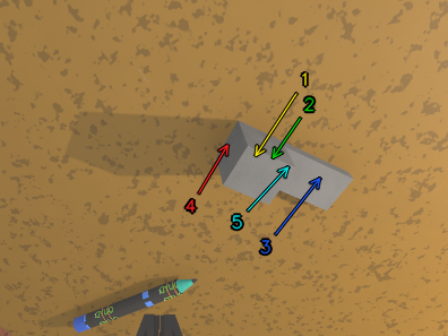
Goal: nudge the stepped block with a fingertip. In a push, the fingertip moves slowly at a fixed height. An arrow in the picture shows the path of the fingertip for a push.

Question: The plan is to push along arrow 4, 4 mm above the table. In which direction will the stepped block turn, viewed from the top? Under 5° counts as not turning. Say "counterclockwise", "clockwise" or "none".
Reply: clockwise
